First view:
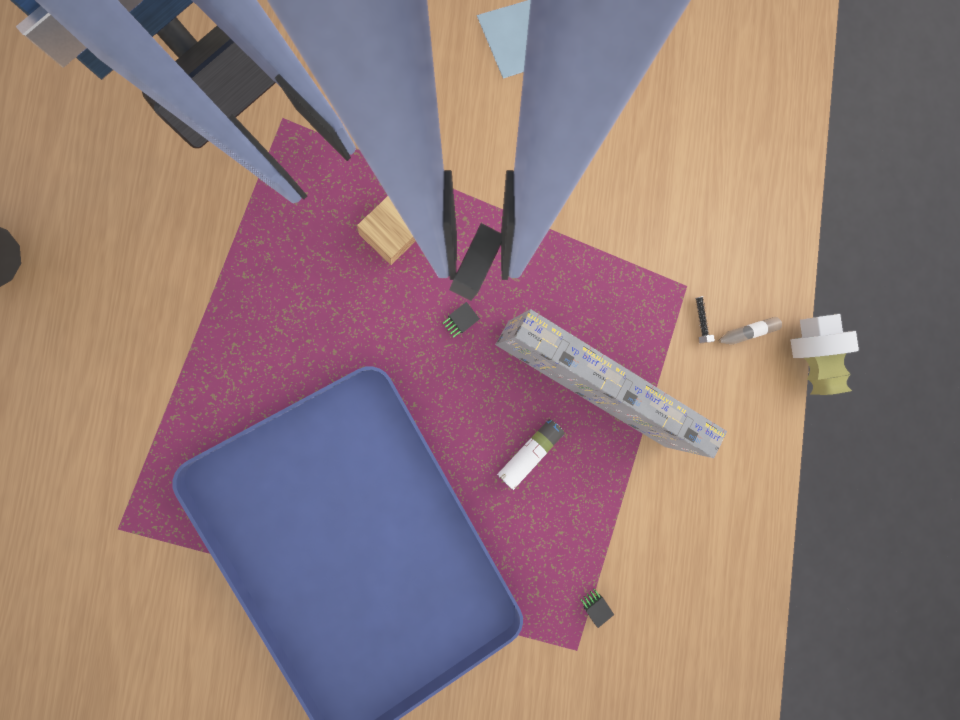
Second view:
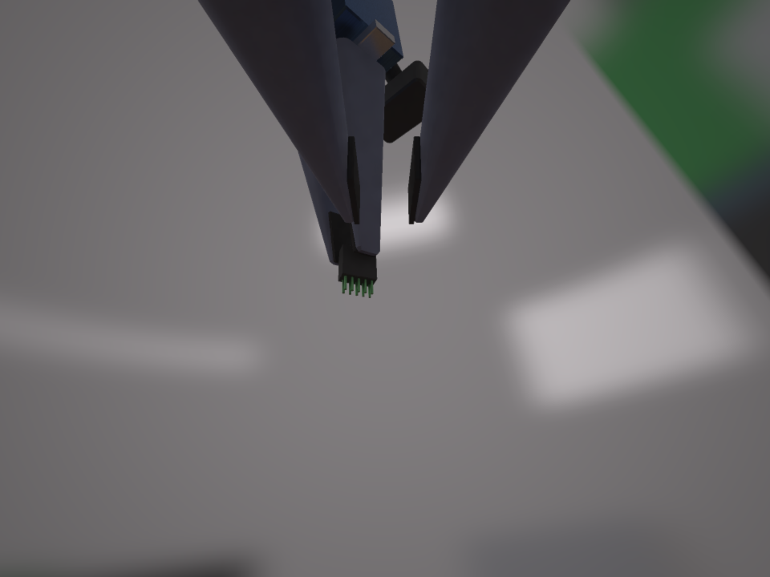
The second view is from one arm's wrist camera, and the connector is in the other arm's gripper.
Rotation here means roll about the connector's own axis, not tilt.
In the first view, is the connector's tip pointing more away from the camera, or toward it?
Away

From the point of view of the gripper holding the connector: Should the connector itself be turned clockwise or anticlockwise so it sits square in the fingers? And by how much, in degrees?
25.6° anticlockwise

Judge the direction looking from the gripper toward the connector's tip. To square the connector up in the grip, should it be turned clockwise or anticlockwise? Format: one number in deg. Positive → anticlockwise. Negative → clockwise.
25.6

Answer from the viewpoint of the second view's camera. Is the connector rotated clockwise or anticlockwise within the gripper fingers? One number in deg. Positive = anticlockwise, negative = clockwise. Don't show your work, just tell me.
25.6

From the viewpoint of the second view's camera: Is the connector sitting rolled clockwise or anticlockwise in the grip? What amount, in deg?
25.6° anticlockwise
